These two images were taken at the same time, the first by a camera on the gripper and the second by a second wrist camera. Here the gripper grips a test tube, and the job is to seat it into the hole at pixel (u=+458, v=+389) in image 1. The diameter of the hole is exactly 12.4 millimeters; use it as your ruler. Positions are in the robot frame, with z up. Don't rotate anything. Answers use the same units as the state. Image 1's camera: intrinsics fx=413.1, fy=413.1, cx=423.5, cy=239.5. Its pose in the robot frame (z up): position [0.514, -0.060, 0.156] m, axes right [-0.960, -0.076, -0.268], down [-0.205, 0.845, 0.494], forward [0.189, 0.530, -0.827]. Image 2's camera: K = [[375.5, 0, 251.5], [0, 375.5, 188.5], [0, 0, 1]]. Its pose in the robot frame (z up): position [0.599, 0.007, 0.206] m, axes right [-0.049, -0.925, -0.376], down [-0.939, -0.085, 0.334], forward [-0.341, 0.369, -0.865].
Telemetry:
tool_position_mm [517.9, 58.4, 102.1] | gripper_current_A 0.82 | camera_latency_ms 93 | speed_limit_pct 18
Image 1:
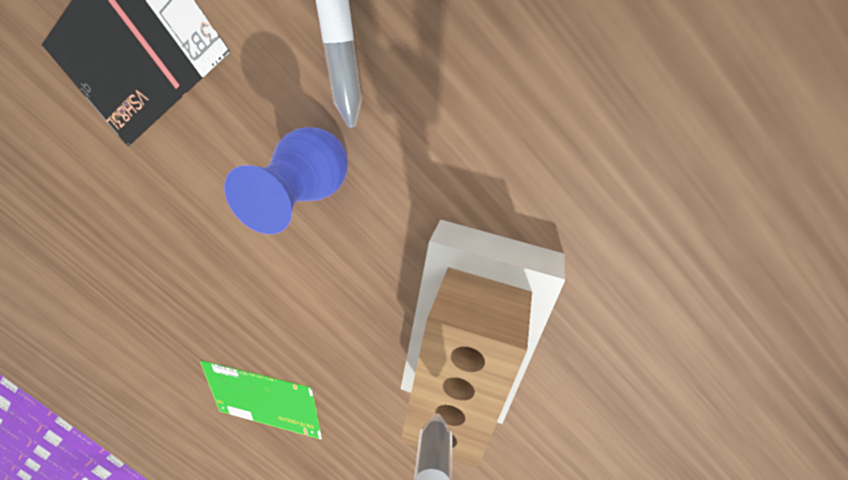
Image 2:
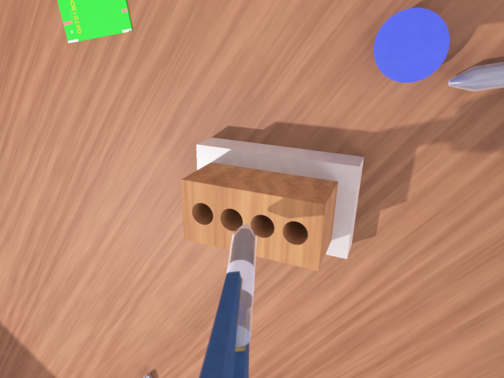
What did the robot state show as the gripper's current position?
[517.9, 58.4, 102.1]
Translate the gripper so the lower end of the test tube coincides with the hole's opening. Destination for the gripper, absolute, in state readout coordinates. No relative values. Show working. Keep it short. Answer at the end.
Now at [517.9, 58.4, 102.1]
Move by [-5.1, -3.7, -11.2]
x: 517.9 - 5.1 = 512.8
y: 58.4 - 3.7 = 54.7
z: 102.1 - 11.2 = 90.9
Final answer: [512.8, 54.7, 90.9]
